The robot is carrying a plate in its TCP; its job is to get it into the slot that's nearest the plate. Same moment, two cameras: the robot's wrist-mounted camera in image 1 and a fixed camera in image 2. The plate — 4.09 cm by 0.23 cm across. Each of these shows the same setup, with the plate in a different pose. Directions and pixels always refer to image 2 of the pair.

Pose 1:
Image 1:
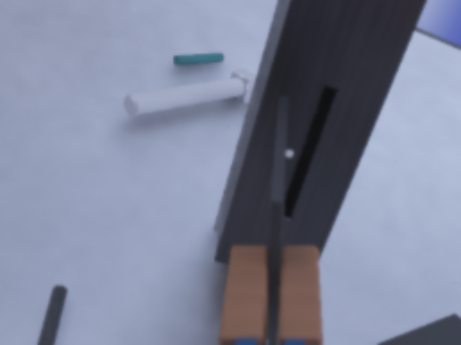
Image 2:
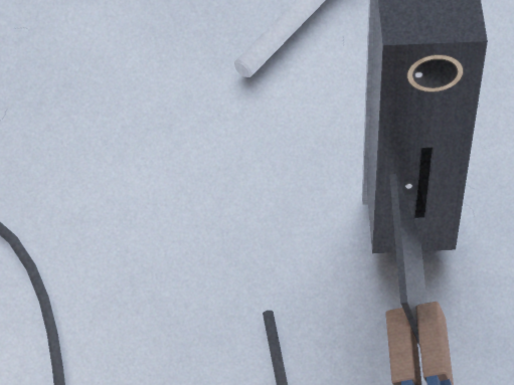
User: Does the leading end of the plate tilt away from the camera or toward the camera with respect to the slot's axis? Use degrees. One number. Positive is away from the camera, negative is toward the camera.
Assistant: 0
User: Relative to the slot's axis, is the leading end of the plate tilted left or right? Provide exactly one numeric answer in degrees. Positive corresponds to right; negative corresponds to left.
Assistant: 1
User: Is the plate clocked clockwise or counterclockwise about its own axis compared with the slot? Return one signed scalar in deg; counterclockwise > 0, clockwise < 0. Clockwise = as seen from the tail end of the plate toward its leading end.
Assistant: 15
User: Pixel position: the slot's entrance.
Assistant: [423, 185]
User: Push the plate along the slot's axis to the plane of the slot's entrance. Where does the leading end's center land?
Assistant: [403, 187]

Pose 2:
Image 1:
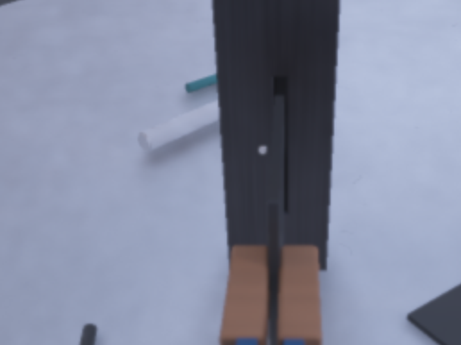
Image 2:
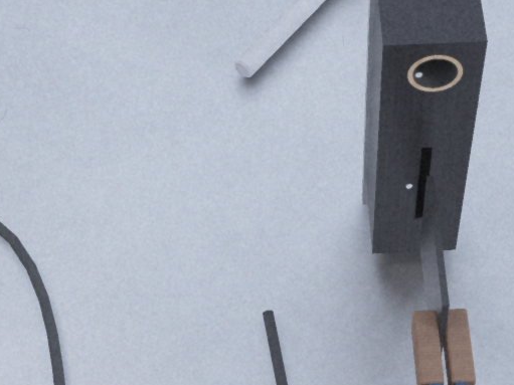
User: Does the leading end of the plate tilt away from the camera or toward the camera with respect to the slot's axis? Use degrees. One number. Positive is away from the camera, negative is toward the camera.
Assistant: 0
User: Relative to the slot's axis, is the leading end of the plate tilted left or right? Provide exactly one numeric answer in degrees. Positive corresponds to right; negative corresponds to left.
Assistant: 0
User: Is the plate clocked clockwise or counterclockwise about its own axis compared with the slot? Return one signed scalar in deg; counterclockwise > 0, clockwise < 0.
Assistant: 0
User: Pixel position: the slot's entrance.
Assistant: [423, 185]
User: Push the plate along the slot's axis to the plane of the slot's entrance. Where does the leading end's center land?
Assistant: [423, 185]

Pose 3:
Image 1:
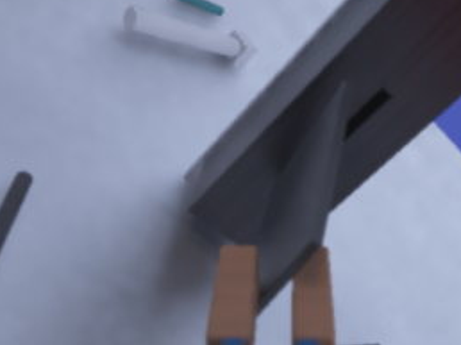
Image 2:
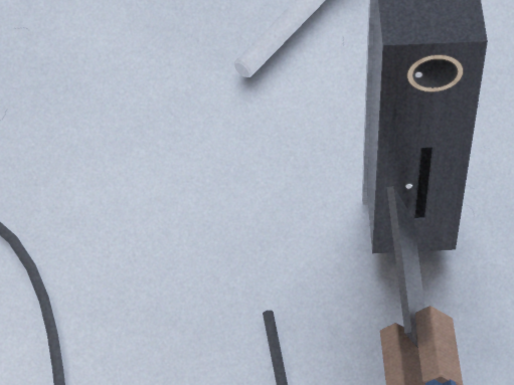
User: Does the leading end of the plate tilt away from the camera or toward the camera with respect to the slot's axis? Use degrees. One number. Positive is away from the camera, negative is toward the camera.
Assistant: -16
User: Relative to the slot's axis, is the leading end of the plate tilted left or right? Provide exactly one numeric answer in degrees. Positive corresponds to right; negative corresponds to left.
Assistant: -1
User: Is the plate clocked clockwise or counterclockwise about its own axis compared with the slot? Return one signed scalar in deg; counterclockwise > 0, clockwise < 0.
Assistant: 14
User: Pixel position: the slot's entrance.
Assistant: [423, 185]
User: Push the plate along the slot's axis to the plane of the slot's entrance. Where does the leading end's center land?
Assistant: [398, 183]

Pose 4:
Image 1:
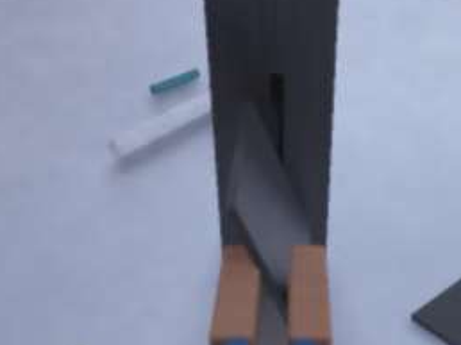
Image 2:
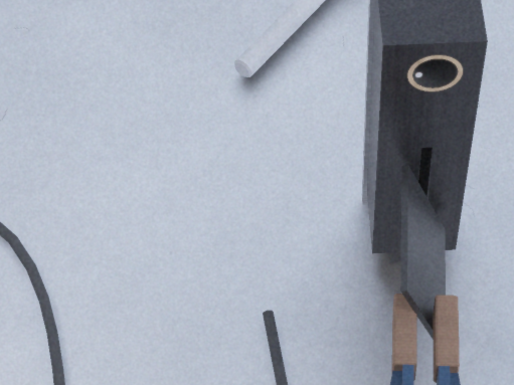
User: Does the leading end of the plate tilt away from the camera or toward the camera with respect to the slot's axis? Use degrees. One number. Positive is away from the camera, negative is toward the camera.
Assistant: 1
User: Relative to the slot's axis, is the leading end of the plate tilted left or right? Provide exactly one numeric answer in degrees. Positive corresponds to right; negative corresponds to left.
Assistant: 5
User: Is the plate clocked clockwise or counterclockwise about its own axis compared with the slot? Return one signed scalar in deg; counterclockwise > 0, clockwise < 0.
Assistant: 22
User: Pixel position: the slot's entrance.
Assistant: [423, 185]
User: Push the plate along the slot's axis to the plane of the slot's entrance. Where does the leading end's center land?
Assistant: [423, 190]

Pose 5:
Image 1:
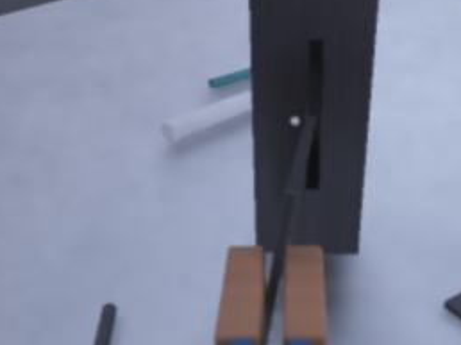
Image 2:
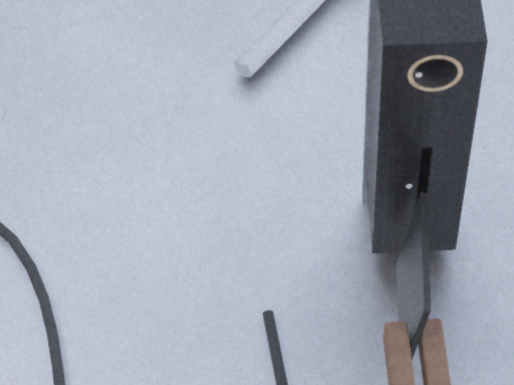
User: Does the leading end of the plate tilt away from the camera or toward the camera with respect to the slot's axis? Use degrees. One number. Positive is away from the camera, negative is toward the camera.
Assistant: 6
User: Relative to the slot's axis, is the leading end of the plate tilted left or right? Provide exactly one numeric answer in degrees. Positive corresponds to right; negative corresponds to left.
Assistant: 4
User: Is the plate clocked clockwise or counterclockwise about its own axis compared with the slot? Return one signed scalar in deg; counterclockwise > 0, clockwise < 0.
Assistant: -9
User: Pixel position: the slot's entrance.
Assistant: [423, 185]
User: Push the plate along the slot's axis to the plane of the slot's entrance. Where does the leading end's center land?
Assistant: [409, 211]

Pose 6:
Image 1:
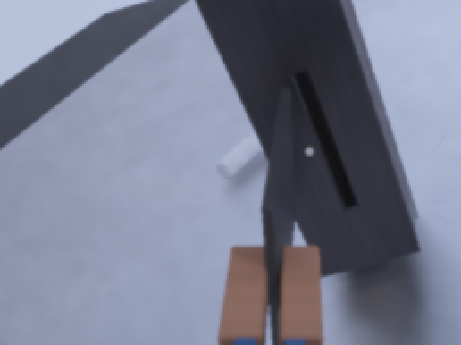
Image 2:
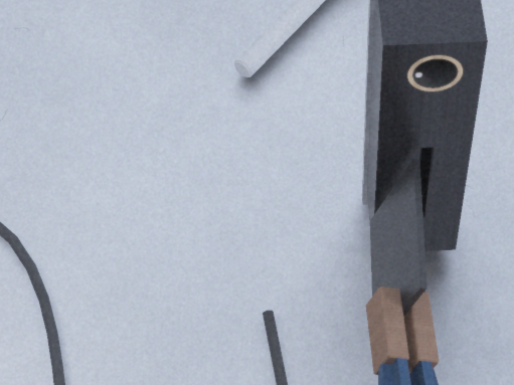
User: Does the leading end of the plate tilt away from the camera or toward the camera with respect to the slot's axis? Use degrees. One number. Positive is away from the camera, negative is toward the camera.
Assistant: -1
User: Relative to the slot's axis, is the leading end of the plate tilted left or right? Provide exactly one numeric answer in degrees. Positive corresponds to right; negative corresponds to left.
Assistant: 3
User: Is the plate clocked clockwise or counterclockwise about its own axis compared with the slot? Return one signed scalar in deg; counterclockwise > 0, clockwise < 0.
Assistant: -19
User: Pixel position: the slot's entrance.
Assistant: [423, 185]
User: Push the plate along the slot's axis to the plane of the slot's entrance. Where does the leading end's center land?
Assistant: [393, 185]
